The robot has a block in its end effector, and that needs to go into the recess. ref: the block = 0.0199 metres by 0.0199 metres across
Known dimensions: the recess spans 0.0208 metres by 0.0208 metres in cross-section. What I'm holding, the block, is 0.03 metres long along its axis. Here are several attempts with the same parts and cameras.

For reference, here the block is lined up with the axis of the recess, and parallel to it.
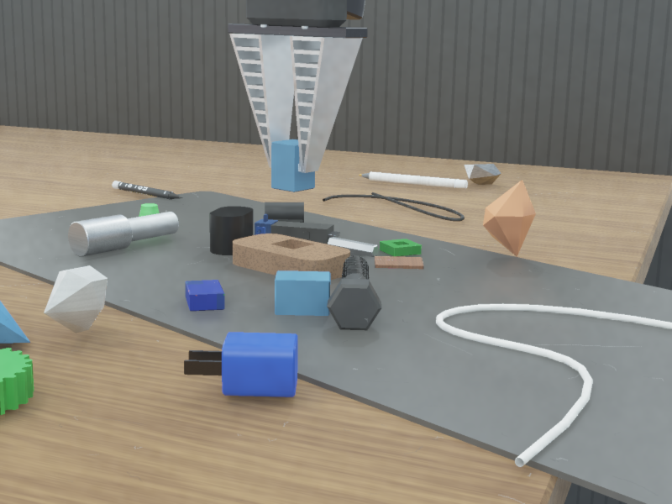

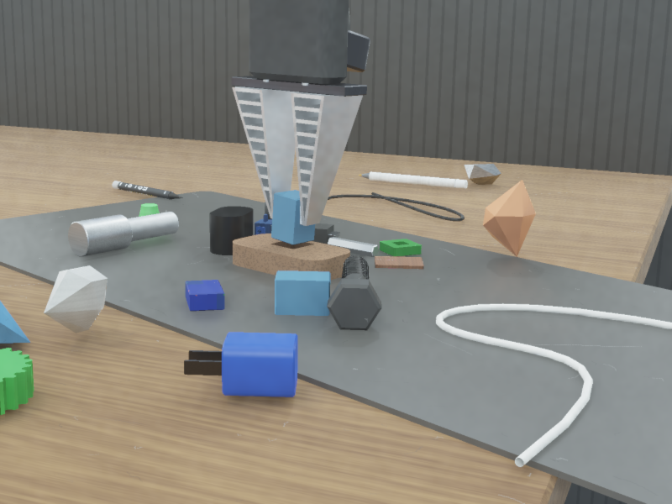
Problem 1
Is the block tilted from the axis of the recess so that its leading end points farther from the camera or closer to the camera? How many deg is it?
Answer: 3° farther
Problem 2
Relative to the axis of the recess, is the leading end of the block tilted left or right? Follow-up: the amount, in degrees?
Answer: 3° left
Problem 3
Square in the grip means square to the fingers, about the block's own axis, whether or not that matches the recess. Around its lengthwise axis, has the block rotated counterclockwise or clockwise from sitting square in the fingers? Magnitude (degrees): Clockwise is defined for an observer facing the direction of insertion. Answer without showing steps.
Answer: 0°

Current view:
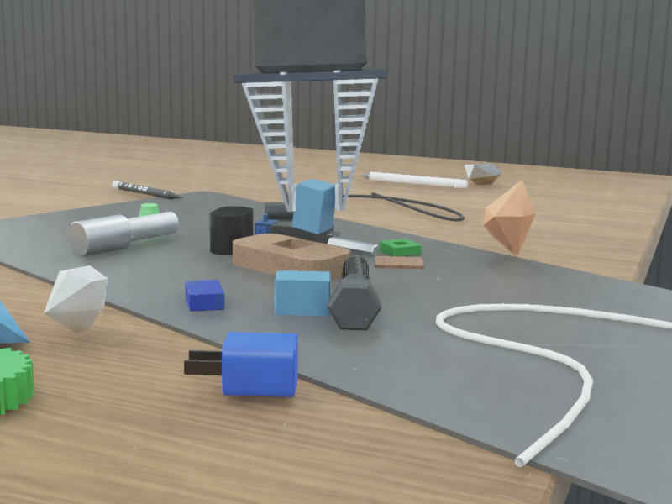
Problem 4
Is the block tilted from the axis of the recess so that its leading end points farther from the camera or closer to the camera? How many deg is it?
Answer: 5° farther
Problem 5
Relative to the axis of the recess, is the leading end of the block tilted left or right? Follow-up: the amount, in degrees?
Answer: 6° left
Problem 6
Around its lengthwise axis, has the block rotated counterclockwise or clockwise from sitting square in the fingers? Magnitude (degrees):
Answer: 25° clockwise

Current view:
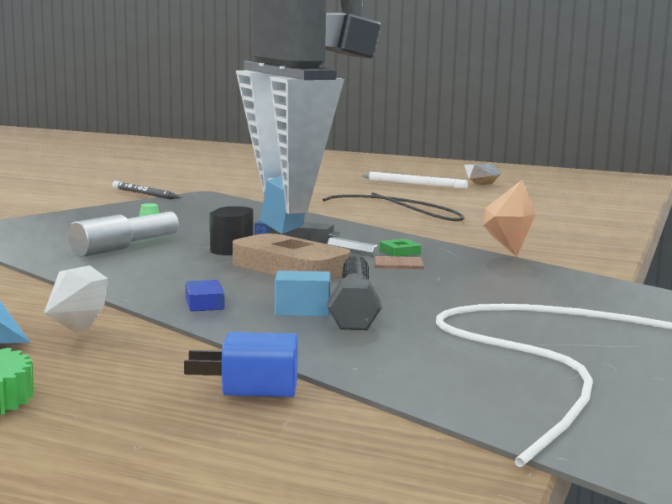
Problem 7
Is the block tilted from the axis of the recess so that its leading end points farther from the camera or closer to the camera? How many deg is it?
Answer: 17° farther
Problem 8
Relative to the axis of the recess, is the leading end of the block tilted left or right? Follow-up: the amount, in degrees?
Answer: 9° left
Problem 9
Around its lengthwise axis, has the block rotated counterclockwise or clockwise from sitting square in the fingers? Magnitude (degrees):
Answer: 25° counterclockwise

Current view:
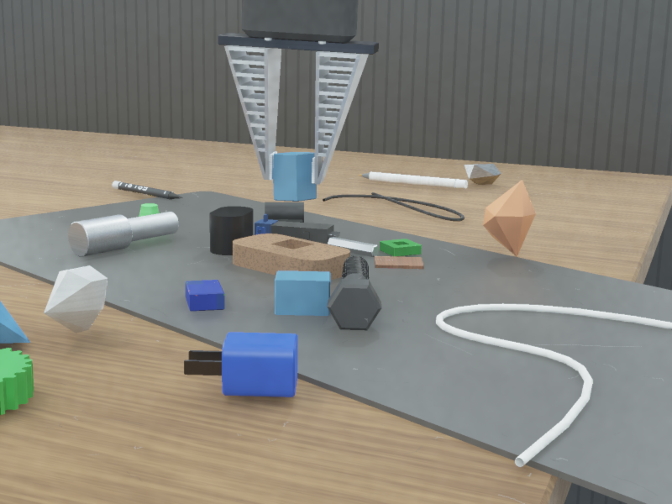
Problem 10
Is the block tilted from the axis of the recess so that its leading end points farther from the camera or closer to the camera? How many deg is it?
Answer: 5° closer
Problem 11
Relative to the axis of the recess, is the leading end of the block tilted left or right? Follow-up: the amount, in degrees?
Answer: 2° right
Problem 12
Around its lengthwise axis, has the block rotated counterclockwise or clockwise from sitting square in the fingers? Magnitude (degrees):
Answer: 27° clockwise

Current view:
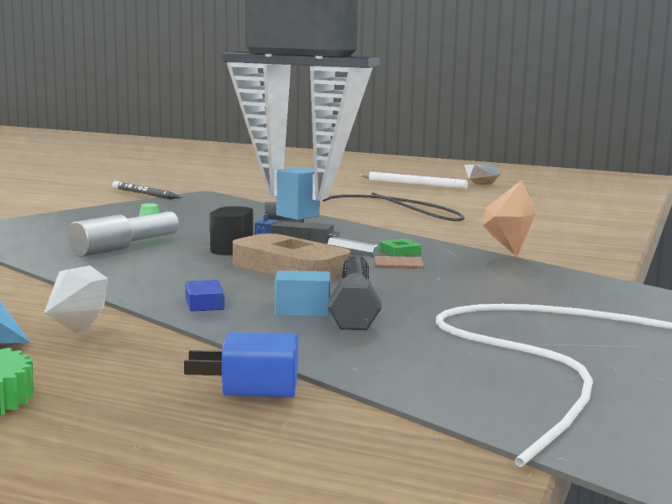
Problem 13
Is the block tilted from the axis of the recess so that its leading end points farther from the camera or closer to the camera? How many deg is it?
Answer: 0°
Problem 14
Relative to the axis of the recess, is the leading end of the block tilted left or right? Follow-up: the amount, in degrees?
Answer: 0°
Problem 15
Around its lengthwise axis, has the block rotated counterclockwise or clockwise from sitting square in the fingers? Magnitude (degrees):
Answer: 22° clockwise

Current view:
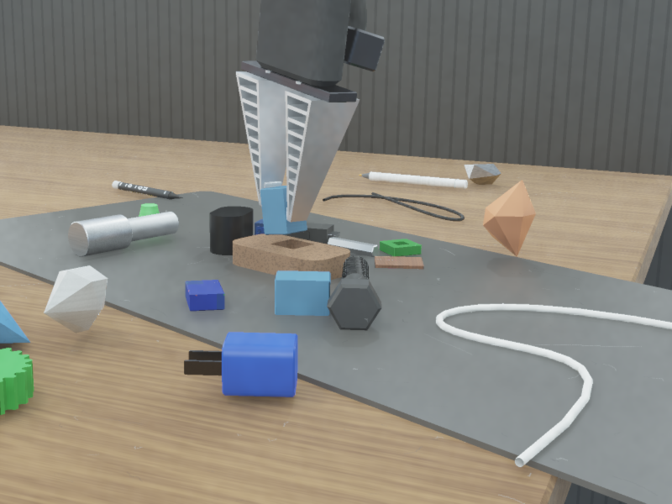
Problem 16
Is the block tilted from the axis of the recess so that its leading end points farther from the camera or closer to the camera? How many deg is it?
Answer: 7° closer
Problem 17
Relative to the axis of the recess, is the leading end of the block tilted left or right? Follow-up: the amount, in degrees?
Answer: 6° right
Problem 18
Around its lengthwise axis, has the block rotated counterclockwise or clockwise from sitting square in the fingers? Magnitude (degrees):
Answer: 15° counterclockwise
